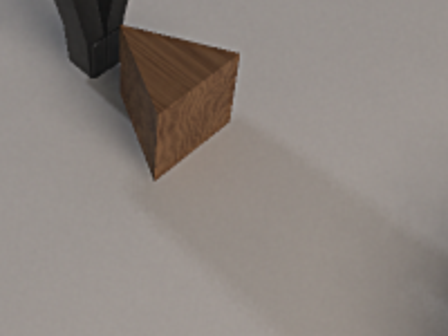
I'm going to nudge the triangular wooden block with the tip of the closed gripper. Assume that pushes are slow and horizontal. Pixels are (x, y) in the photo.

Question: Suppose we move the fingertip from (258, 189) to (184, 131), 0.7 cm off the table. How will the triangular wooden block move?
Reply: It slides along with almost no turn.
